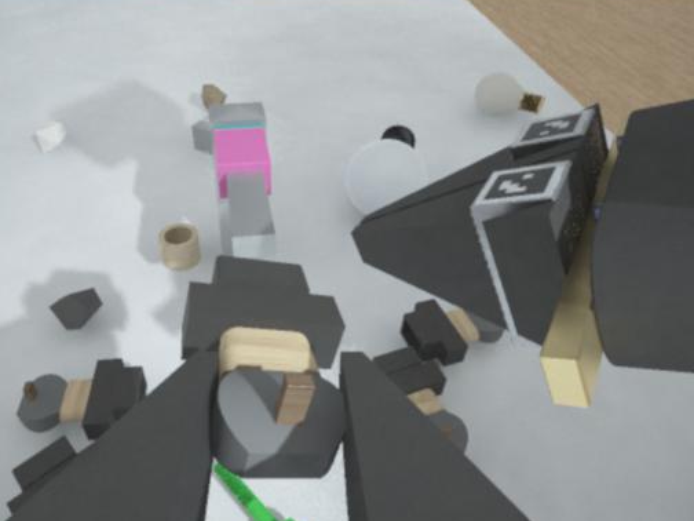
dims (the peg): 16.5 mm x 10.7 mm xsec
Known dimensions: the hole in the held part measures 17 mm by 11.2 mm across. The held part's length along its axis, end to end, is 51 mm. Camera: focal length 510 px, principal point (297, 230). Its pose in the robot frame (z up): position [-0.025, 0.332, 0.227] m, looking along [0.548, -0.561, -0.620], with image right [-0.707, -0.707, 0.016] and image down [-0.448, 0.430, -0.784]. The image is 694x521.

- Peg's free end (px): (254, 246)
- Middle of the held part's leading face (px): (254, 285)
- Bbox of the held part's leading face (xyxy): [206, 253, 302, 314]
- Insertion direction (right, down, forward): [-0.16, -0.61, 0.77]
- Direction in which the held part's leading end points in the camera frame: [-0.17, -0.47, 0.87]
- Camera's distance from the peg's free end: 19.7 cm
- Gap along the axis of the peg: 61.0 mm
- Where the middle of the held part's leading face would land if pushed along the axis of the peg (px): (237, 159)
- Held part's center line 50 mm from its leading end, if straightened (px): (281, 493)
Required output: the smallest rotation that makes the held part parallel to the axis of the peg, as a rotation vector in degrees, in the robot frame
[-6, -8, -1]
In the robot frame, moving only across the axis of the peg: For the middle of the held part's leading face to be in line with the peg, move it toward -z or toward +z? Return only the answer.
-z
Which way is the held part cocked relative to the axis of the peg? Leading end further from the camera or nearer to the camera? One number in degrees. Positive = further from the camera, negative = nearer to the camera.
10
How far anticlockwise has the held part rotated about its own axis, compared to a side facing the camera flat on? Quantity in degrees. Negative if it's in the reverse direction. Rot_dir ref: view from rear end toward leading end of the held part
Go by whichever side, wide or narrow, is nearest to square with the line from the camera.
-20
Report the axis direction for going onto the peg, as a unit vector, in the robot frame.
[0.81, -0.59, 0.00]
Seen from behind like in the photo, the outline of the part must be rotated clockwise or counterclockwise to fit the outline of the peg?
counterclockwise
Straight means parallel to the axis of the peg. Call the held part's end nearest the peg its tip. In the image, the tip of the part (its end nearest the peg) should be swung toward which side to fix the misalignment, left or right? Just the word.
right
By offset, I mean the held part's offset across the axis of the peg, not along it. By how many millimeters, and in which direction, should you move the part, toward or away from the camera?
39.2 mm away from the camera
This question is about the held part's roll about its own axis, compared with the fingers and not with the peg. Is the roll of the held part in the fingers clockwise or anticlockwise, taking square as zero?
Clockwise
